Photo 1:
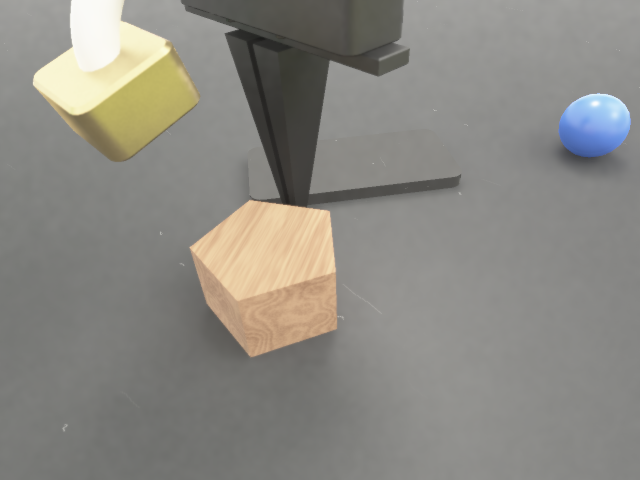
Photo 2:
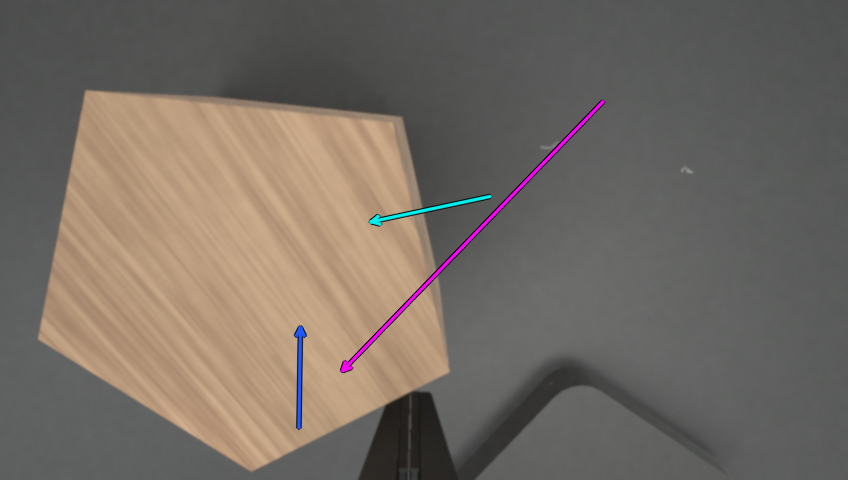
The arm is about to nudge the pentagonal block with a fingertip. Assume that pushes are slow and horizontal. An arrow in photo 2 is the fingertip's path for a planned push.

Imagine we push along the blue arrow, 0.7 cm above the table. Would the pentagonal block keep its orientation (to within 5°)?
Yes
